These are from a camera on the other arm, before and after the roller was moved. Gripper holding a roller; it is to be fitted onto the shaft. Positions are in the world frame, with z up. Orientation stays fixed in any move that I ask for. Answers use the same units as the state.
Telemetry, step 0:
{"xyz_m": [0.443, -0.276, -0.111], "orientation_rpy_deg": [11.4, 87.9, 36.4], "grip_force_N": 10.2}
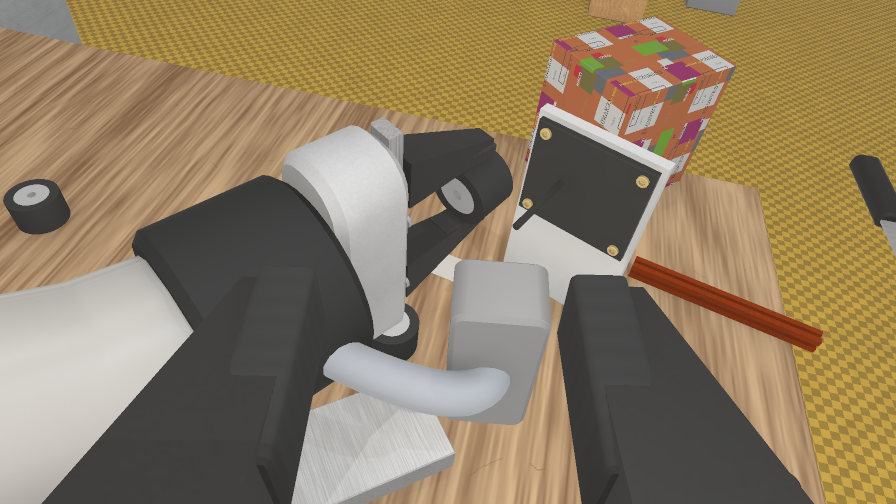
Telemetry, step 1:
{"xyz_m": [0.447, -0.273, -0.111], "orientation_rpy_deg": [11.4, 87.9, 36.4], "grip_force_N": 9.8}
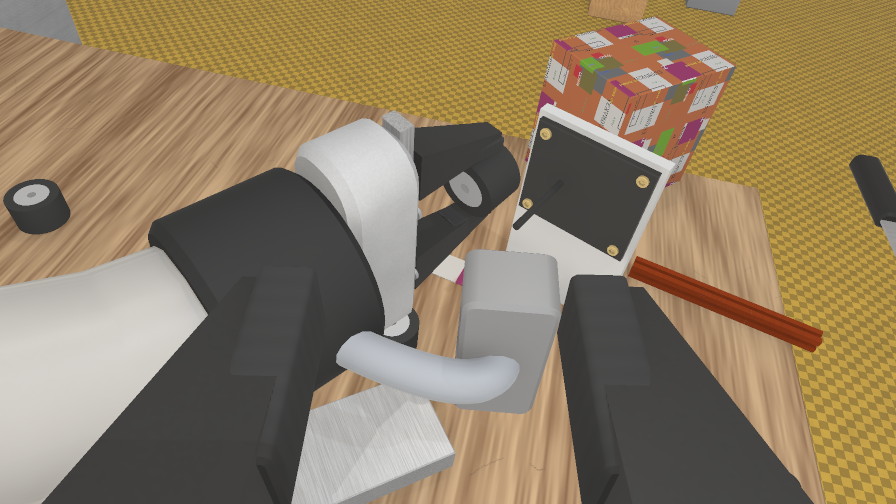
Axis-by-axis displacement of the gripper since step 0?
[0.004, 0.003, 0.000]

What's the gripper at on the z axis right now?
-0.111 m

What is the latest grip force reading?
9.8 N
